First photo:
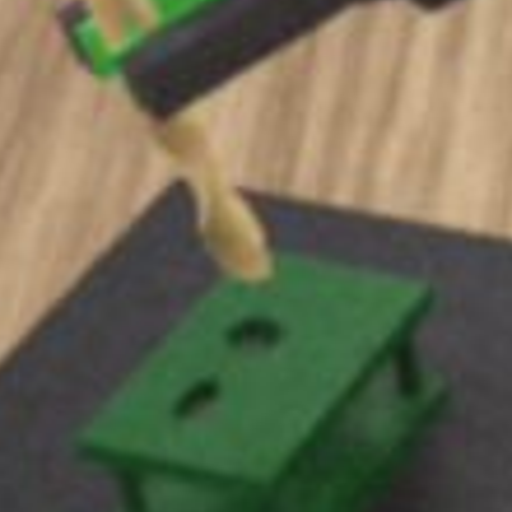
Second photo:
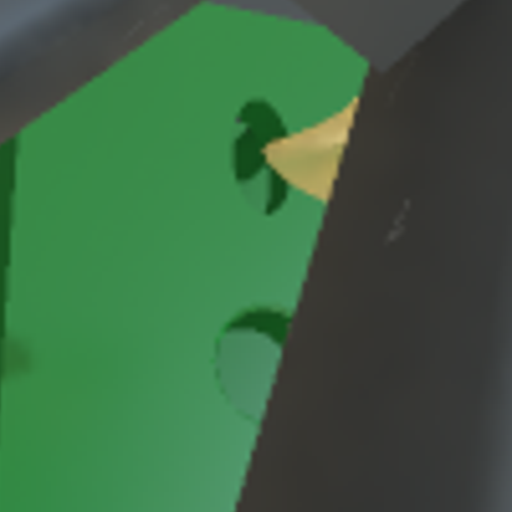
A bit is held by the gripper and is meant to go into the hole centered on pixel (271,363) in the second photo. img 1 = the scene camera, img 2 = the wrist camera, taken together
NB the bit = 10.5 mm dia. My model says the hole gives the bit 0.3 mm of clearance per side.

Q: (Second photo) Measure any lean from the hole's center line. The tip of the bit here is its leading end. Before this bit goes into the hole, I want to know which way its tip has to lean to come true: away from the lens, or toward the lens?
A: Away from the lens
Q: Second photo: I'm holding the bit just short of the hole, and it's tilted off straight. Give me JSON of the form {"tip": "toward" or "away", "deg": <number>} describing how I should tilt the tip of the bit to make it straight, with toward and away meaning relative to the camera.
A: {"tip": "away", "deg": 12}
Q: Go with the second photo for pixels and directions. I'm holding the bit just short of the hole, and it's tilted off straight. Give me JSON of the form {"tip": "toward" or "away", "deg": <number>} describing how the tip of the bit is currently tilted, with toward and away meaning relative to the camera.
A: {"tip": "toward", "deg": 12}
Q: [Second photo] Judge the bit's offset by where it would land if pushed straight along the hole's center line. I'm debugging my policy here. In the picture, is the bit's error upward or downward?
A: Upward
